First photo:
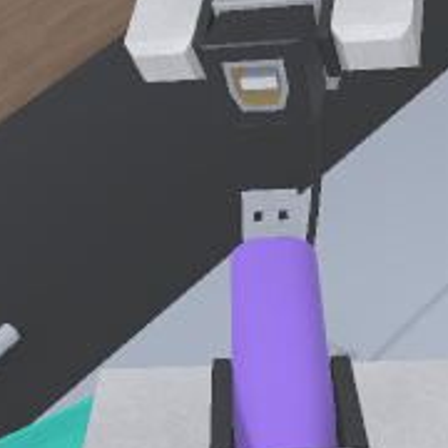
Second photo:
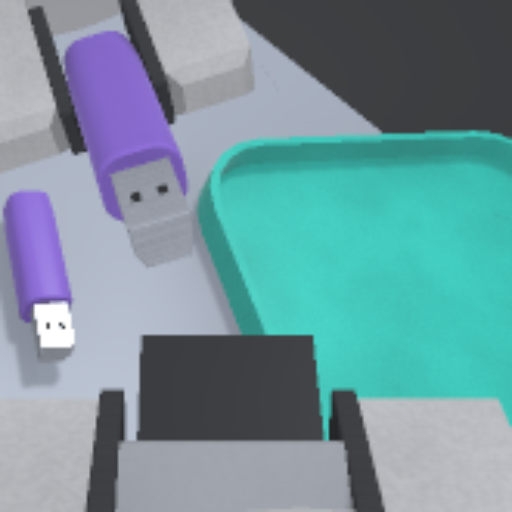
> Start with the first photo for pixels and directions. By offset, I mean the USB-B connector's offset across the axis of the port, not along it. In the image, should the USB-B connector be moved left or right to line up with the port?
Left

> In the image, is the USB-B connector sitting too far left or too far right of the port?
Right

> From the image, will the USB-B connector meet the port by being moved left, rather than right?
Yes

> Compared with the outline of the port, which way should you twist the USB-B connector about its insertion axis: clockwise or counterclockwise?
Twist it counterclockwise.

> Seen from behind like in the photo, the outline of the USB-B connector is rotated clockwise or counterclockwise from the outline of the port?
clockwise

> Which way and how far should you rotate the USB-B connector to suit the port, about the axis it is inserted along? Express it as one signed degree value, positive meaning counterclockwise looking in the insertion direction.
+9°

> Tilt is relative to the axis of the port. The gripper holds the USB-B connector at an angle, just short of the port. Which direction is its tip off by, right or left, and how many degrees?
Left, 15 degrees

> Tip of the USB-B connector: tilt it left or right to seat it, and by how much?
Right by 15°

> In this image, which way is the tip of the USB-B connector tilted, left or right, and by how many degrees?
Left, 15 degrees

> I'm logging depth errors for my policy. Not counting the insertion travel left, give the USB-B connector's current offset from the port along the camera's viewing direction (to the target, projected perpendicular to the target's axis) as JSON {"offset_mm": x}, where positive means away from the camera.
{"offset_mm": 2.0}
